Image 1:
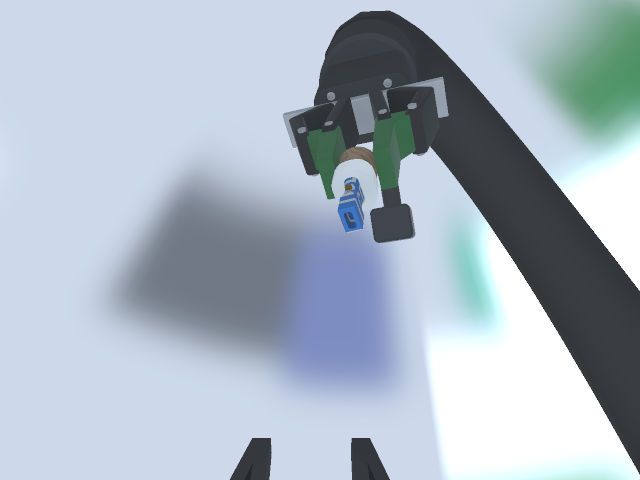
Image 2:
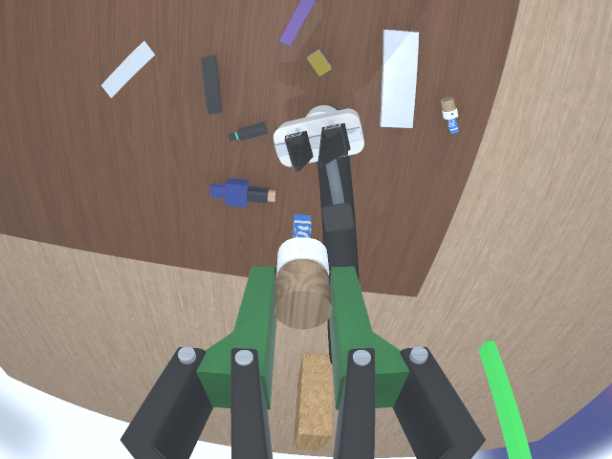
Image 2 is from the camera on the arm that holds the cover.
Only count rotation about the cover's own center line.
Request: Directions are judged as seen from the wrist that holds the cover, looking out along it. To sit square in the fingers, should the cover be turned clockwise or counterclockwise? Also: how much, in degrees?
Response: 5° counterclockwise
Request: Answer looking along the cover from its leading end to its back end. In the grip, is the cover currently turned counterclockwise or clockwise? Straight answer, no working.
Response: Counterclockwise
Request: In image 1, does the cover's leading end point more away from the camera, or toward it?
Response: Toward
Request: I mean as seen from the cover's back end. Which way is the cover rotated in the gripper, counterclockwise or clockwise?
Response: Clockwise
